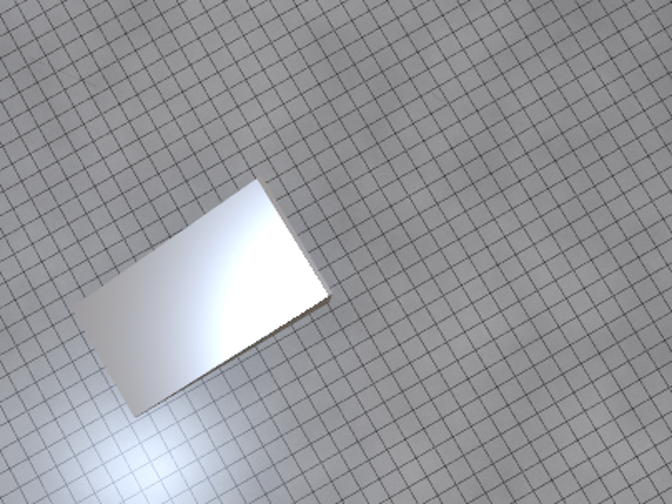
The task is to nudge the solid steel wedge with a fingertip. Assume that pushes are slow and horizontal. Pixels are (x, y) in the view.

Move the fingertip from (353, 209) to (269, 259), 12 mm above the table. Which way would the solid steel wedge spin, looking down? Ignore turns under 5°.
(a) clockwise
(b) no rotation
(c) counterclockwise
b
